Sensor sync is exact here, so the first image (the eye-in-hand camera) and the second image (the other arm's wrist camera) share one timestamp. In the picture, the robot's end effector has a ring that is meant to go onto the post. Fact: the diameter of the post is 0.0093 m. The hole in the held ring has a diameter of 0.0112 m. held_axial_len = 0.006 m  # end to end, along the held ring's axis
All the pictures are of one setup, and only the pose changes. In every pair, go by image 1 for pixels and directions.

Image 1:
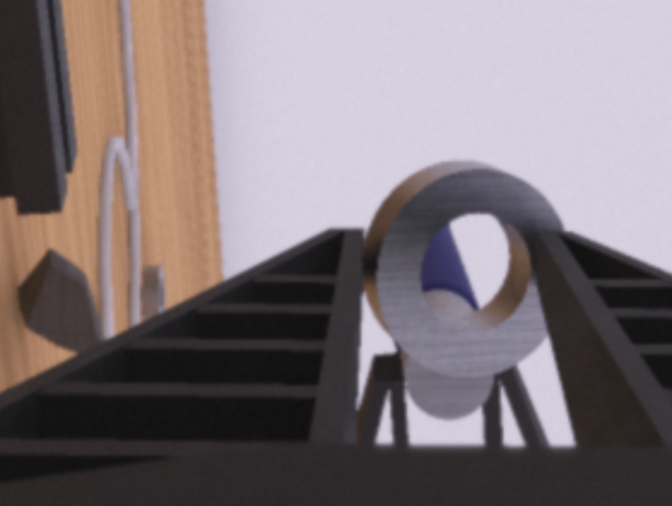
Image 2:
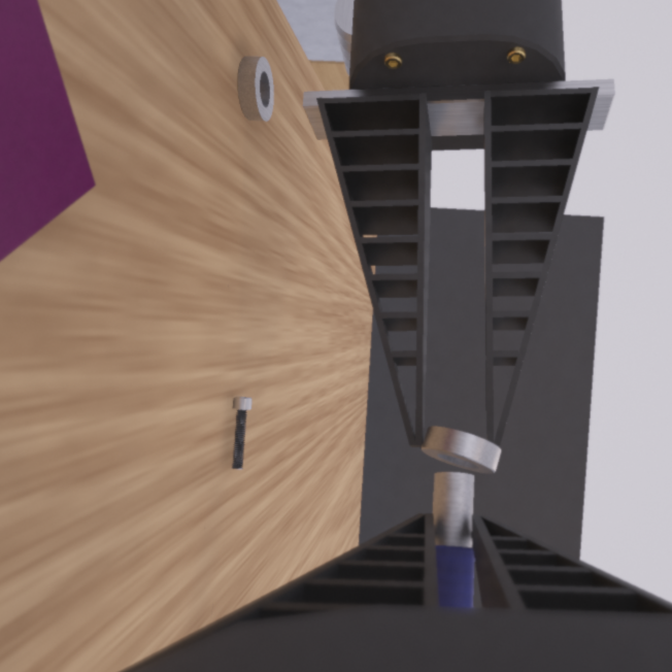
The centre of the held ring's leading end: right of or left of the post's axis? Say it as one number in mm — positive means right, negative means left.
+3.9
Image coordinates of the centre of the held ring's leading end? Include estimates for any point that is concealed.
[456, 259]
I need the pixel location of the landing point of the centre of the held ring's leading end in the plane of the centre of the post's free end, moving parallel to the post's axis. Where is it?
[452, 247]

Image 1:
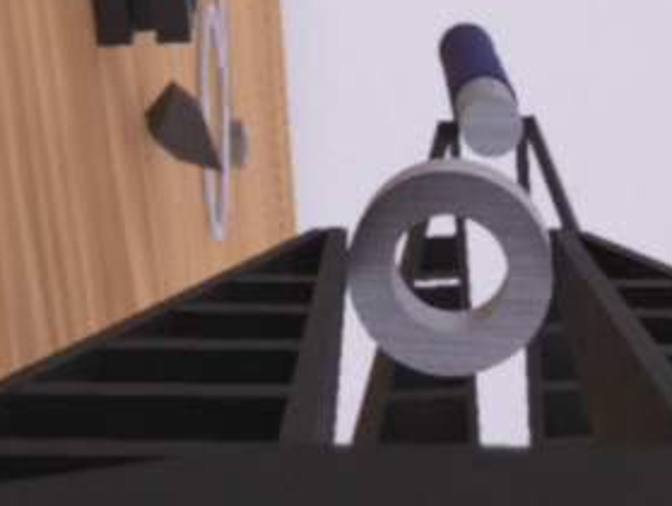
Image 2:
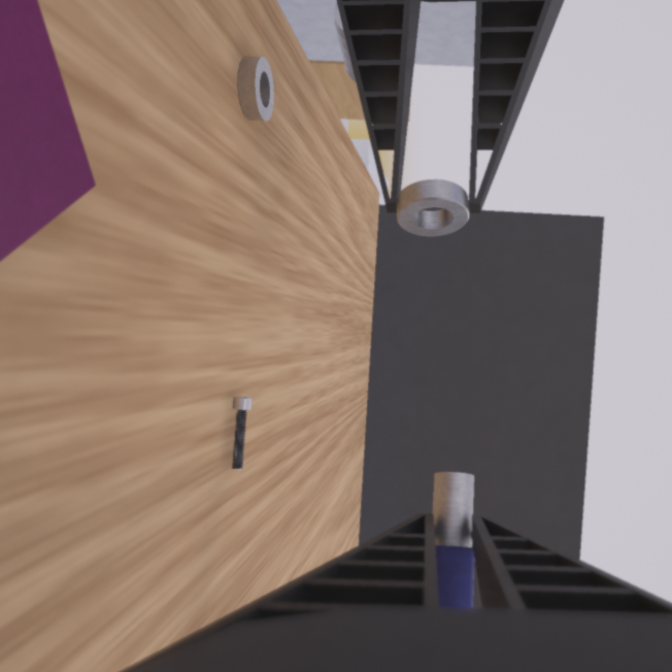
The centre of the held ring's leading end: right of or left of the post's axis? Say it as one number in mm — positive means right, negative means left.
-8.9
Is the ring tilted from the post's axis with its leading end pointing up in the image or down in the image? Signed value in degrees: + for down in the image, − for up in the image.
+1
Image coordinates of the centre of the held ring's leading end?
[452, 255]
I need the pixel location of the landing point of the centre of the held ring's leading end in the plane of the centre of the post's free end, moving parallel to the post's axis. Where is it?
[431, 115]

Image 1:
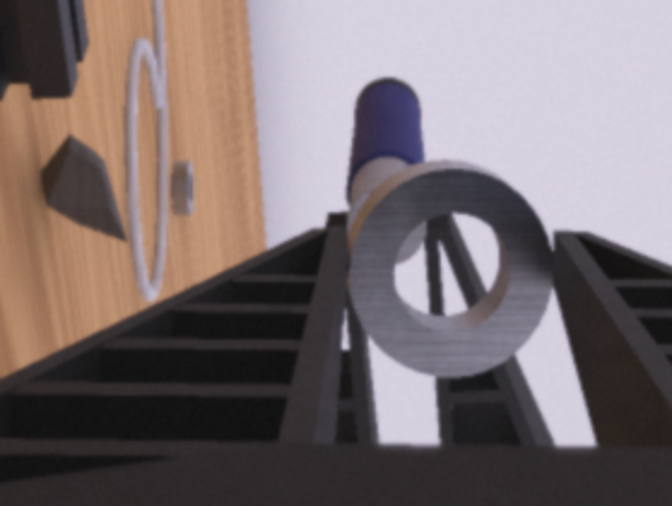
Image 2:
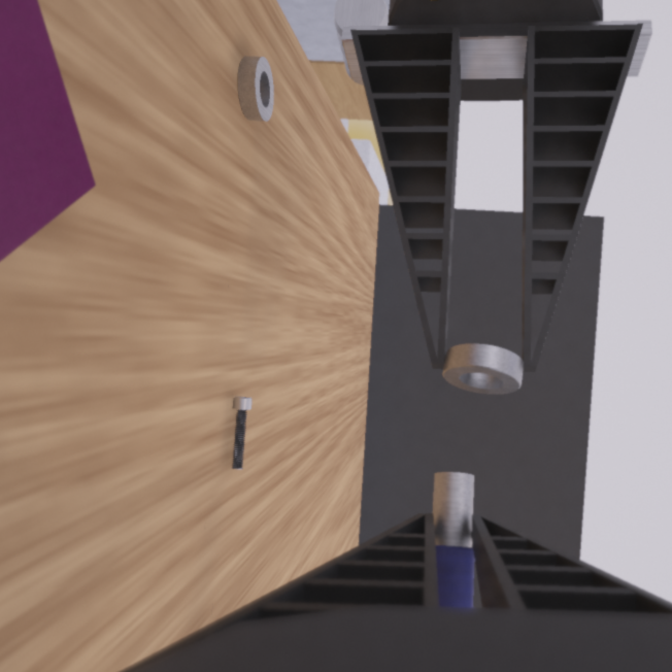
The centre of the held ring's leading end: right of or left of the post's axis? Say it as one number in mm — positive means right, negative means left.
+5.7
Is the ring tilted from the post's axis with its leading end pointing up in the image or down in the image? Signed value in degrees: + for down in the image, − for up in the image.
+4
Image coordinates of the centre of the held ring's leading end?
[443, 258]
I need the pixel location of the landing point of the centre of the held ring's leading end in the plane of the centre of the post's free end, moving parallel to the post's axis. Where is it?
[435, 198]

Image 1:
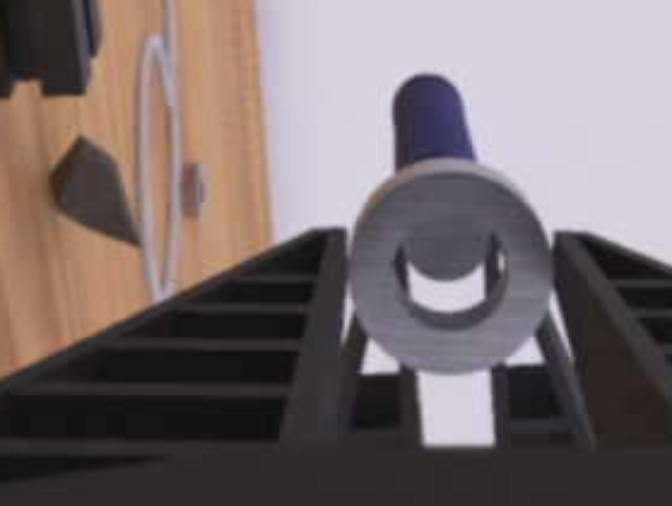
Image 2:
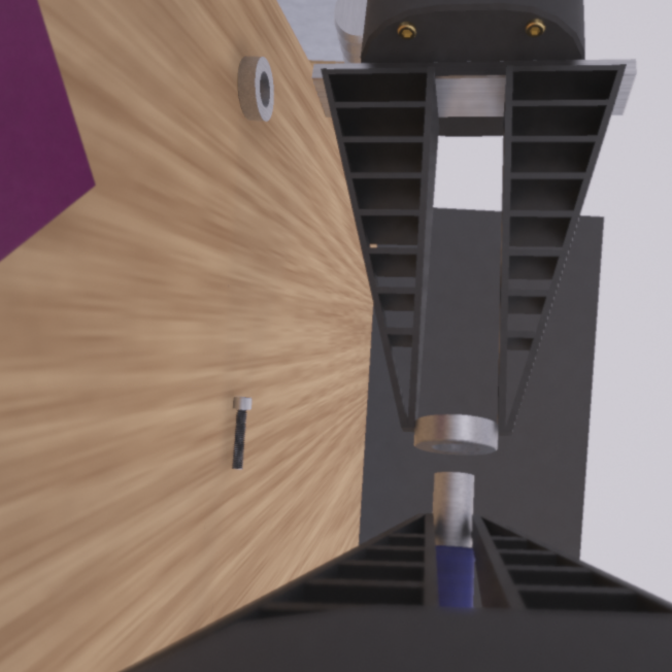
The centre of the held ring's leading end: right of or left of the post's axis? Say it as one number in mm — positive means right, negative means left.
0.0
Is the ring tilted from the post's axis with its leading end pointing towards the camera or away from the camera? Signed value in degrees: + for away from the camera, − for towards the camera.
0
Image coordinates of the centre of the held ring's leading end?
[448, 255]
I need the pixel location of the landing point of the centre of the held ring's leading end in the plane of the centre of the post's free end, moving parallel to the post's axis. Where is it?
[445, 238]

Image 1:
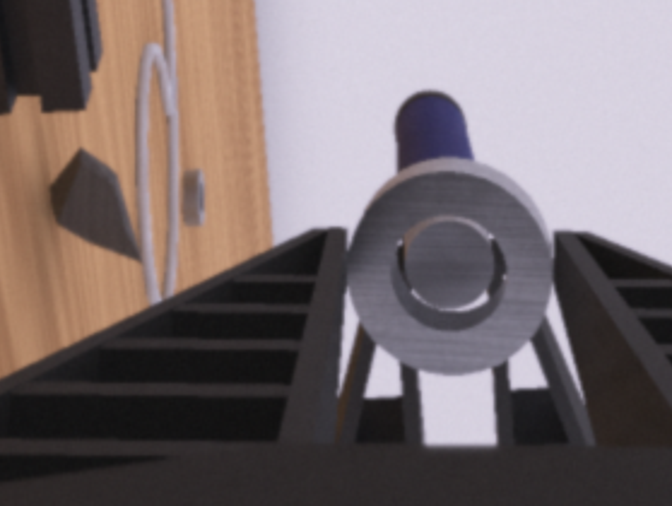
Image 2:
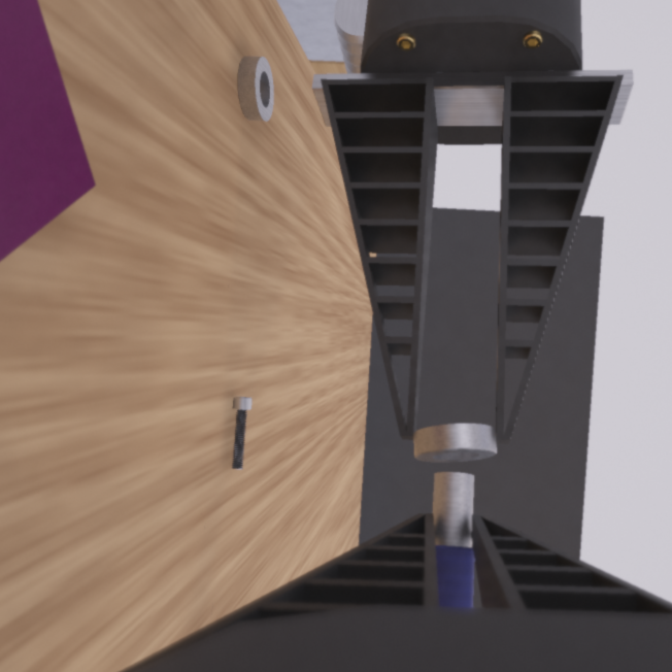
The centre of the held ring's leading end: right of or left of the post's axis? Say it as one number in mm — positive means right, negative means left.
+0.4
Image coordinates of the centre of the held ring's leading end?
[452, 255]
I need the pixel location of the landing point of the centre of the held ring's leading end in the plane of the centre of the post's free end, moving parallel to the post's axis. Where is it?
[450, 242]

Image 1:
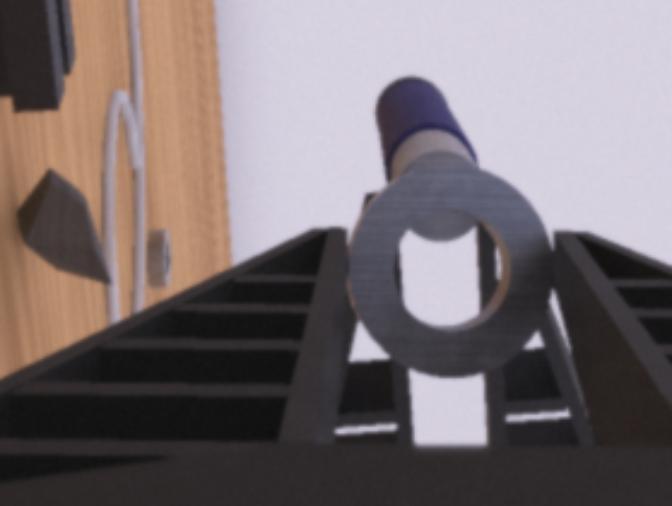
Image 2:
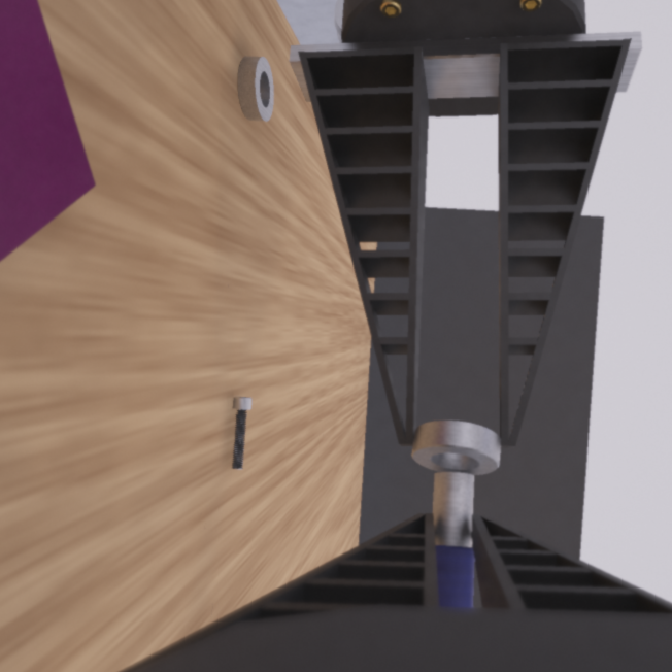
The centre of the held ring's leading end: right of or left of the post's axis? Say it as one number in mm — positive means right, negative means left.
+0.2
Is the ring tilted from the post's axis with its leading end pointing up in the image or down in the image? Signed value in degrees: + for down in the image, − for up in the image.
+10
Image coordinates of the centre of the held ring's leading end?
[444, 266]
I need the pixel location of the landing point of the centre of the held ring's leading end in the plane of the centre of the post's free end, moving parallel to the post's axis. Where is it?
[443, 262]
